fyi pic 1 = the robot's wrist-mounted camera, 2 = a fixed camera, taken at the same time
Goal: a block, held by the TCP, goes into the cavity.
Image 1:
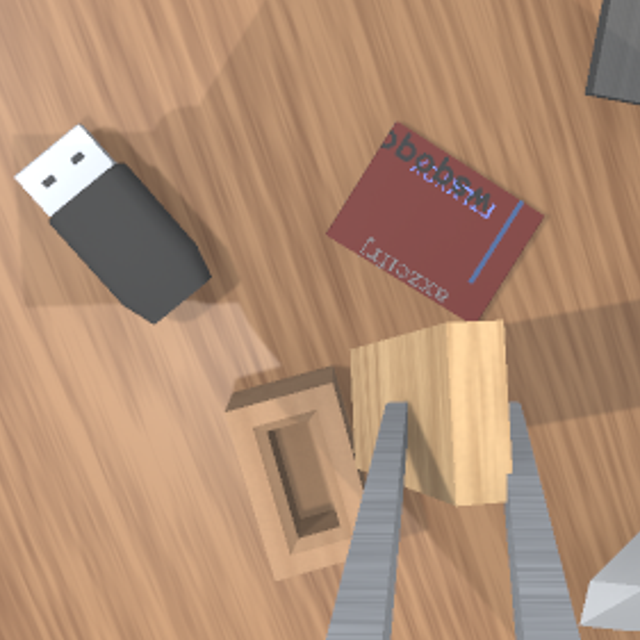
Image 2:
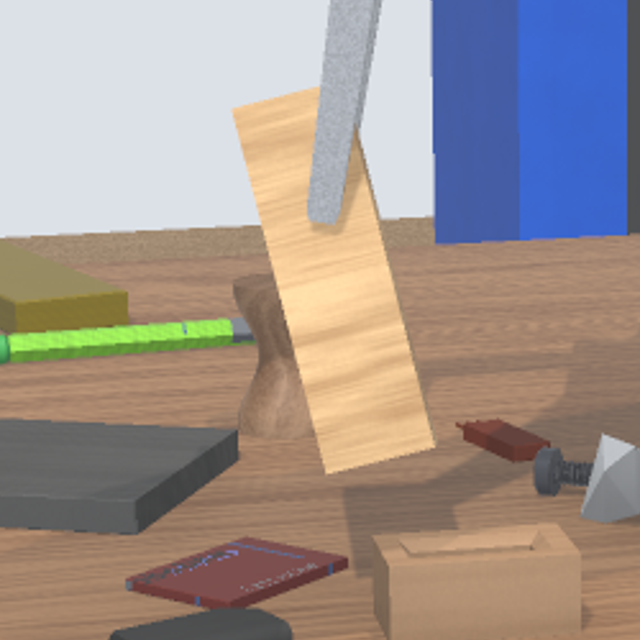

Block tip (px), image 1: (371, 407)
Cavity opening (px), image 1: (303, 483)
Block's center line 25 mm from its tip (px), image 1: (404, 408)
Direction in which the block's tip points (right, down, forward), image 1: [-0.25, 0.12, 0.96]
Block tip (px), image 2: (382, 459)
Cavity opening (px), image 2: (475, 544)
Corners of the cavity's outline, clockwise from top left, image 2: (410, 541), (530, 534), (539, 546), (418, 554)
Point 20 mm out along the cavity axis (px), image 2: (473, 426)
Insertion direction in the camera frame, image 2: [0.00, 0.97, 0.24]
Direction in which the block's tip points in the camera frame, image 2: [0.24, 0.97, 0.07]
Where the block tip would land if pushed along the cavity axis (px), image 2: (384, 524)
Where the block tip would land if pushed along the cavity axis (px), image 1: (369, 389)
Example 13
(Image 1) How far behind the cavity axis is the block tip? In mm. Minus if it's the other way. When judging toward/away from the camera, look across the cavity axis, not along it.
-16
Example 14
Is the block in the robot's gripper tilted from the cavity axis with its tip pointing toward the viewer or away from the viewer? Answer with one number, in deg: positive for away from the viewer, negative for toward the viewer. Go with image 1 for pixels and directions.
14
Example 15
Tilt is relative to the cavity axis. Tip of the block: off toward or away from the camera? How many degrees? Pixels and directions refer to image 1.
Away, 14°
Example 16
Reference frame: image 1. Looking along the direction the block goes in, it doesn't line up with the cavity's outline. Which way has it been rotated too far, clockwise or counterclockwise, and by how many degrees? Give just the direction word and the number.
clockwise 14
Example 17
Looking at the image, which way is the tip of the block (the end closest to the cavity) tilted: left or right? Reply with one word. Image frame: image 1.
left
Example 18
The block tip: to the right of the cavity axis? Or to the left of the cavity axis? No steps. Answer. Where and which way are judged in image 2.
Left
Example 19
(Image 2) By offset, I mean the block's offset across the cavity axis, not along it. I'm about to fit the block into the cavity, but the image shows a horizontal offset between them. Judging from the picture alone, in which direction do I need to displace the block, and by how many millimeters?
Right, 15 mm.
